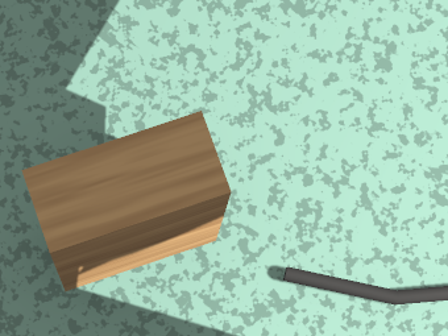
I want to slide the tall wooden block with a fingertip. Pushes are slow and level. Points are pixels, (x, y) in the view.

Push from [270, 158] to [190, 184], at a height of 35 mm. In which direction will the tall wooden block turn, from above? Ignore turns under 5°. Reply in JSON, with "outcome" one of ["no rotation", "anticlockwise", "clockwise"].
{"outcome": "no rotation"}

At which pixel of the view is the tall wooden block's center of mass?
[127, 208]

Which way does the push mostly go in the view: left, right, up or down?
left
